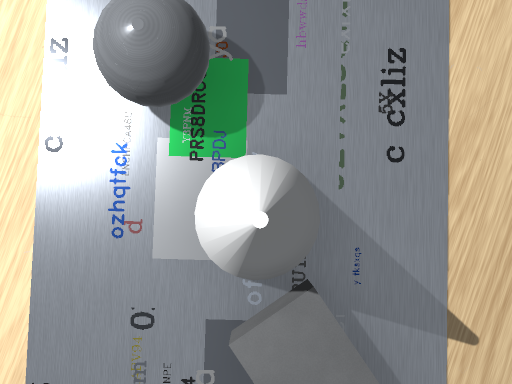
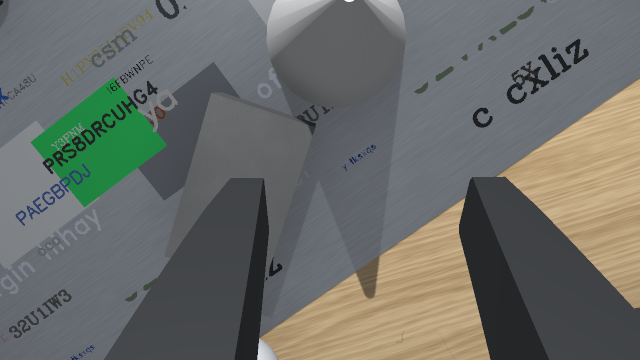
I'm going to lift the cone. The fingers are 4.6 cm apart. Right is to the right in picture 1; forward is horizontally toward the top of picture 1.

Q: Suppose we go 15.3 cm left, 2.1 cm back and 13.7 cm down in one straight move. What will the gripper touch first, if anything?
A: Nothing
